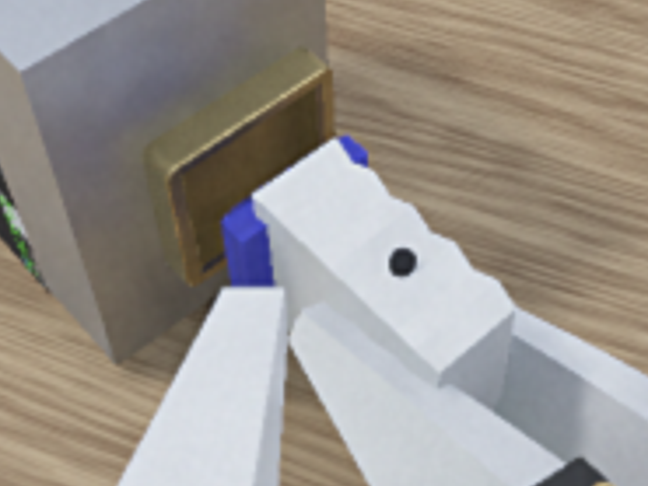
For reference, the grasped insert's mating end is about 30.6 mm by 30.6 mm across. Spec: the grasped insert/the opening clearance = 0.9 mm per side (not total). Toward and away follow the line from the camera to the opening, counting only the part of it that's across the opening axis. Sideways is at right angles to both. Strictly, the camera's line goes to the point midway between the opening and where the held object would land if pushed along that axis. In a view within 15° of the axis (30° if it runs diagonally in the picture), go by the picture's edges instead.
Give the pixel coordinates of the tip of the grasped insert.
(274, 208)
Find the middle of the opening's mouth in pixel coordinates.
(260, 180)
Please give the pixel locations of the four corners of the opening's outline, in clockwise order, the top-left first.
(186, 176), (318, 88), (323, 185), (204, 270)
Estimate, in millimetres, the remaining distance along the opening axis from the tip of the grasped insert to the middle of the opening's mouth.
7.2 mm
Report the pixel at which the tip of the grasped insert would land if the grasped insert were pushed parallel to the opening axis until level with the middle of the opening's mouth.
(252, 187)
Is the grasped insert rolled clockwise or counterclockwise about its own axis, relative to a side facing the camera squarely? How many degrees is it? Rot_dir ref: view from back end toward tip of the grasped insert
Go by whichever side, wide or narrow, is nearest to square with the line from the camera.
clockwise, 22 deg
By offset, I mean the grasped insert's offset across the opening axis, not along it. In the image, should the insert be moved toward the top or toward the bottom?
Top
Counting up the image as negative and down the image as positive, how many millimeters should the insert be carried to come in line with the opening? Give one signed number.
-2.0 mm
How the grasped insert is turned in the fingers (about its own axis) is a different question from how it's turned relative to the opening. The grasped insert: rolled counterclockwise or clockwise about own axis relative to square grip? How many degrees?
counterclockwise, 31 deg
